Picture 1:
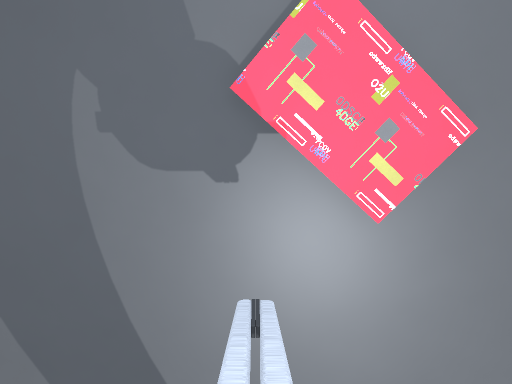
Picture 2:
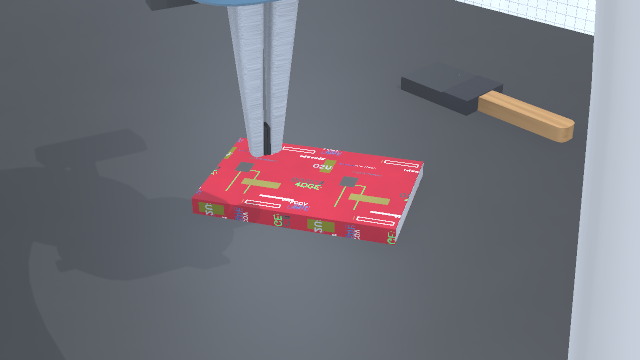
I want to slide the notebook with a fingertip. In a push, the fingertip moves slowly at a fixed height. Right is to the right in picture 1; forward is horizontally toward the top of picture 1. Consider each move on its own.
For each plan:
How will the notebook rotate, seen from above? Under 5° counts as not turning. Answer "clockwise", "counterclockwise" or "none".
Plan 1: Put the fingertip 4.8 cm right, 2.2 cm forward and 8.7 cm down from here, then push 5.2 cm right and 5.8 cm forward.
counterclockwise
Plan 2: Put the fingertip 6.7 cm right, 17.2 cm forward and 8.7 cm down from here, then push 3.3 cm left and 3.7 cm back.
counterclockwise
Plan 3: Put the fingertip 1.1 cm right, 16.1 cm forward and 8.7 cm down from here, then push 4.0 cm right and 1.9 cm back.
clockwise
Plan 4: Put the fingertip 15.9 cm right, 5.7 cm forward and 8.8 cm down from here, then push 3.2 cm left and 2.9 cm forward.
counterclockwise
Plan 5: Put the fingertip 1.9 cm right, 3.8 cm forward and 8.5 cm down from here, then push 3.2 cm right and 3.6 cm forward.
none
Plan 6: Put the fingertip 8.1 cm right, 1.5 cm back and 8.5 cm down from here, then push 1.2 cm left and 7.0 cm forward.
counterclockwise
